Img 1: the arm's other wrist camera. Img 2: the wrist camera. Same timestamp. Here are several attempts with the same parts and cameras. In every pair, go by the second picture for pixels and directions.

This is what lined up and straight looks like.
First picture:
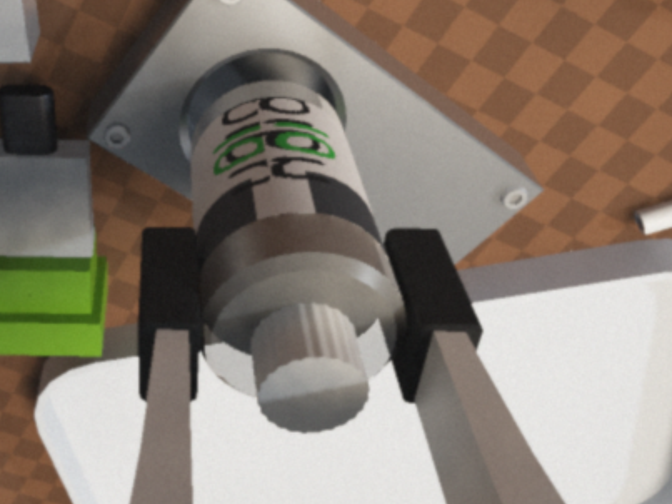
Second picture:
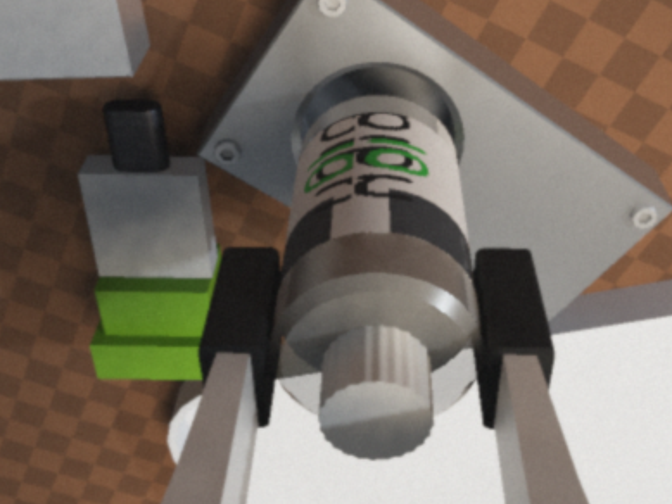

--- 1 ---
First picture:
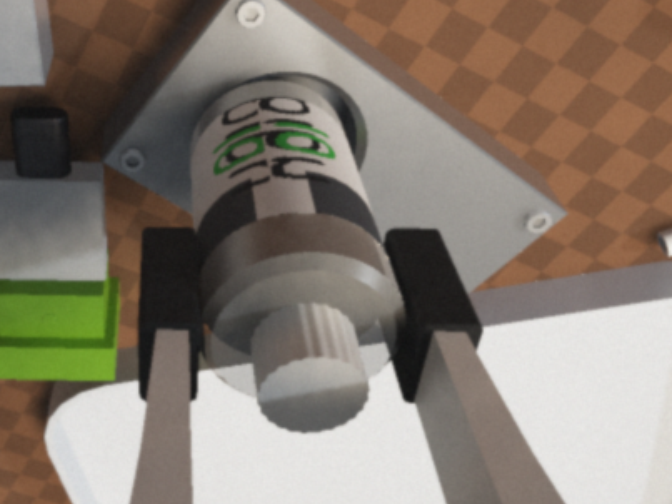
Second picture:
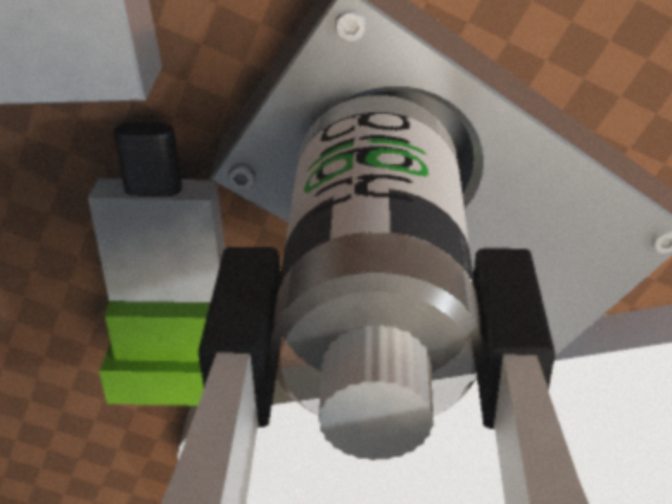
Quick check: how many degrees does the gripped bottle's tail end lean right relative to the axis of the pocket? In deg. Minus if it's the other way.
0
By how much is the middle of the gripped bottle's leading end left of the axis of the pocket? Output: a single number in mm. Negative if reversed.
3.9
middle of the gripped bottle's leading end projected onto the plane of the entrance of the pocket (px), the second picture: [377, 158]
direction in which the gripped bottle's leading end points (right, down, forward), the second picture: [0.01, -0.60, 0.80]

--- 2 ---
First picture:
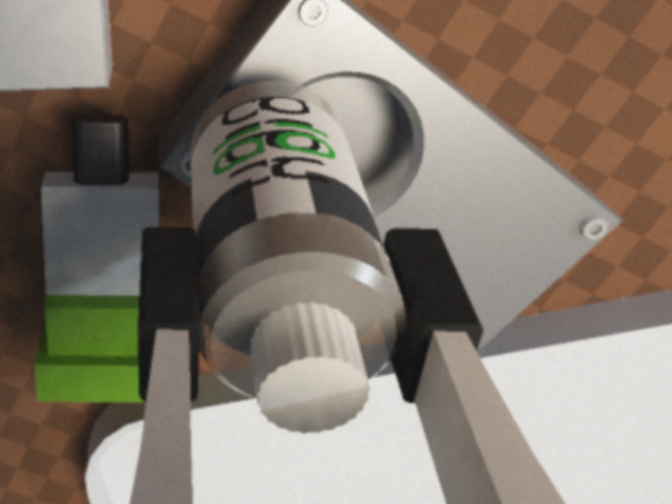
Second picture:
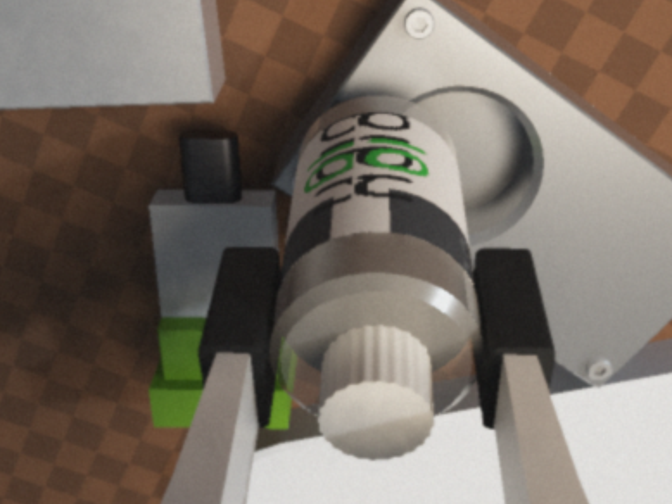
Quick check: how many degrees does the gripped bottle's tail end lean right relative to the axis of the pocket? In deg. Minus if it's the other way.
-2
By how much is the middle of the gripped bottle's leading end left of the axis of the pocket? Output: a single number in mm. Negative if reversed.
17.1
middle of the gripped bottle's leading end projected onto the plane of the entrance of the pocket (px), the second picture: [377, 156]
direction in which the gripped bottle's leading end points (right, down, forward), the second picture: [0.01, -0.60, 0.80]

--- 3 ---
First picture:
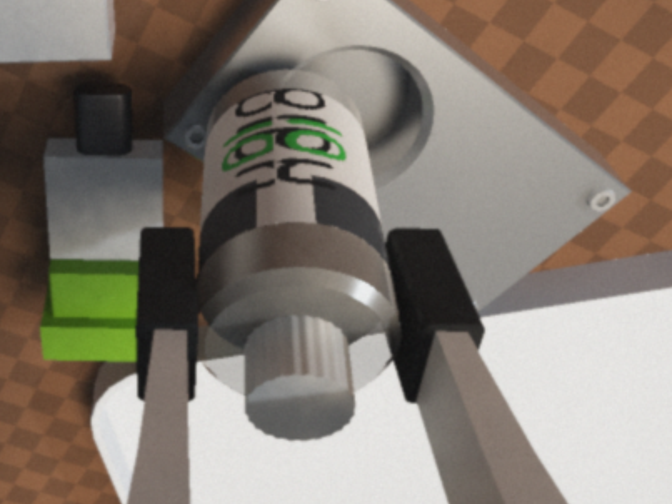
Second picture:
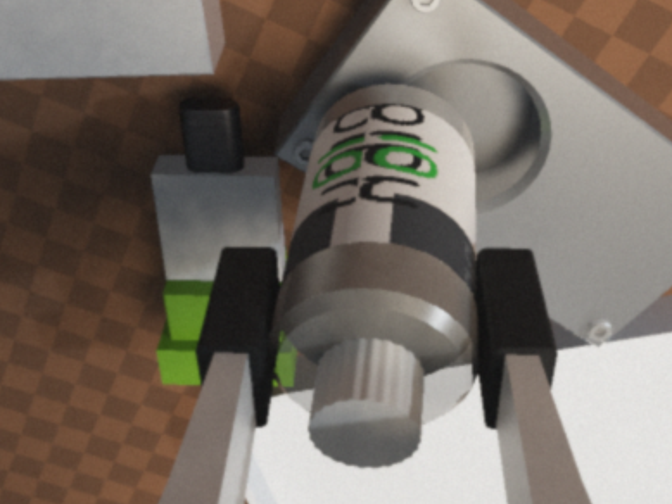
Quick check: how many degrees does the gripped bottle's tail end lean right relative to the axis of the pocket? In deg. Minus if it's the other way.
-5
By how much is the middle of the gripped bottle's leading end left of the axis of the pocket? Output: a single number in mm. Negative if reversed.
14.9
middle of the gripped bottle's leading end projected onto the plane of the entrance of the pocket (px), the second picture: [393, 139]
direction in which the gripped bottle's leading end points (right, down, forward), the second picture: [0.08, -0.67, 0.74]

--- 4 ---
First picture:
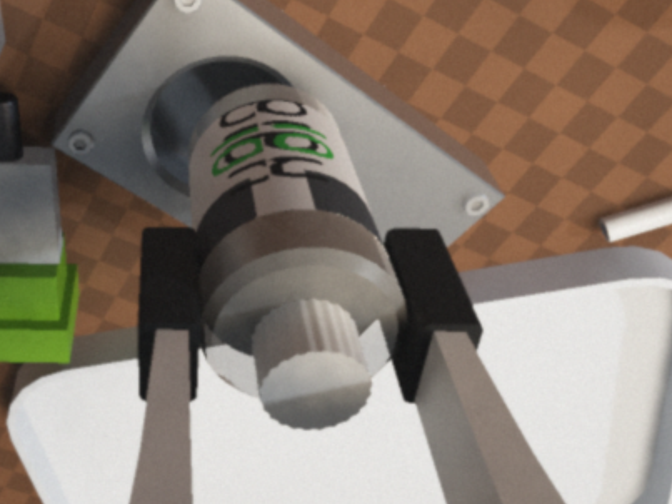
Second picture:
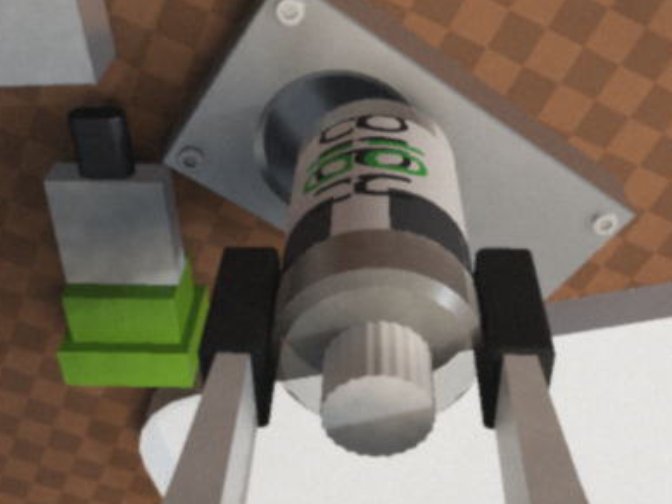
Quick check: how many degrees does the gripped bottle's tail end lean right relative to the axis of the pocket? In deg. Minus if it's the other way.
1
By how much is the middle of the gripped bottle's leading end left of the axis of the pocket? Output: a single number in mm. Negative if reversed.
-8.3
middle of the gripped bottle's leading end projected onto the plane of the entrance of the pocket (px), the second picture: [375, 146]
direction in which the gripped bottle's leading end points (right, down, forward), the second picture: [-0.01, -0.58, 0.81]

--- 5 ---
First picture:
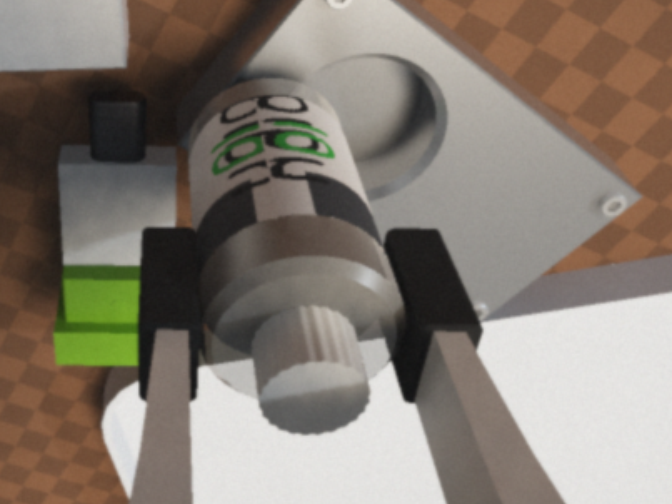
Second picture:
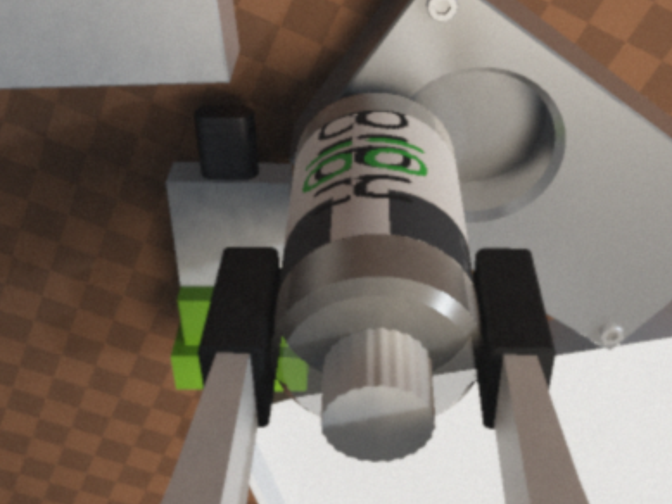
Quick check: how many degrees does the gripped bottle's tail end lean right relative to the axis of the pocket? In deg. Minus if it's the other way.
0
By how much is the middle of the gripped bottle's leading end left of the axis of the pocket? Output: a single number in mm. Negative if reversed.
22.5
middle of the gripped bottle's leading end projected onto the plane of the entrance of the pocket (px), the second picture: [375, 151]
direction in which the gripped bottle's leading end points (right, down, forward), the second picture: [-0.01, -0.62, 0.79]
